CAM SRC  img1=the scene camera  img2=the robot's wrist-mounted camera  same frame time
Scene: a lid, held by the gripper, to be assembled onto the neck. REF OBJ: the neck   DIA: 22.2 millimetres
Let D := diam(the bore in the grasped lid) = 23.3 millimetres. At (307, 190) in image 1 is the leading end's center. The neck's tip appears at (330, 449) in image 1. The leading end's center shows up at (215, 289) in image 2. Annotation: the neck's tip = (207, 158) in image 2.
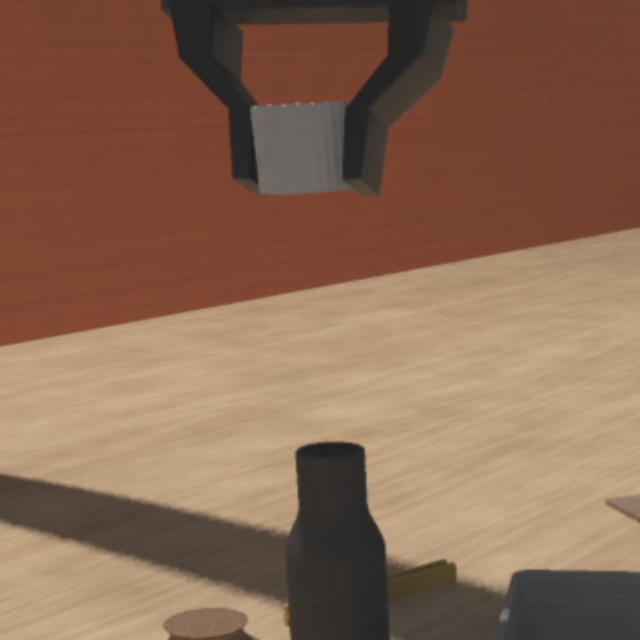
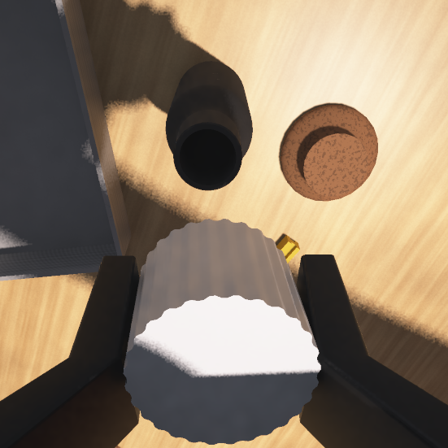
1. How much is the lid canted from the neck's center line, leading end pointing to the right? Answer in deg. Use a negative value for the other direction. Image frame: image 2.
-3

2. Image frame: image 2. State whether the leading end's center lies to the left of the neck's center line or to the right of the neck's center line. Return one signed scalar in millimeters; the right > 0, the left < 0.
2.7

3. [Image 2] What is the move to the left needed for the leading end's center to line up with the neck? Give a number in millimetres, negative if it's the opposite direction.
2.7

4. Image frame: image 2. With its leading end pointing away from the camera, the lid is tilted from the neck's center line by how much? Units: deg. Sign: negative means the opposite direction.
0

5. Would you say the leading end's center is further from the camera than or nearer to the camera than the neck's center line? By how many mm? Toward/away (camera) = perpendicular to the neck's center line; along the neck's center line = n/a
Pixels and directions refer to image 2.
0.2 mm nearer
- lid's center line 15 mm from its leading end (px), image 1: (302, 137)
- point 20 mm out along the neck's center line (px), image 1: (326, 386)
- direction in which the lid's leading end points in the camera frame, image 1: [0.05, 0.94, 0.35]
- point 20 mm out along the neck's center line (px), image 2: (206, 179)
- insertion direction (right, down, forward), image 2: [0.00, -0.54, 0.84]
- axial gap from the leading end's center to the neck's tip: 79.2 mm
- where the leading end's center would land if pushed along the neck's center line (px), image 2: (216, 157)
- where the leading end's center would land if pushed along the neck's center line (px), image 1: (321, 449)

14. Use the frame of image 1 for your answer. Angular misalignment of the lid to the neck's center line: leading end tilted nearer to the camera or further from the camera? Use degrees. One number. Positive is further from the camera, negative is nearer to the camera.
-1
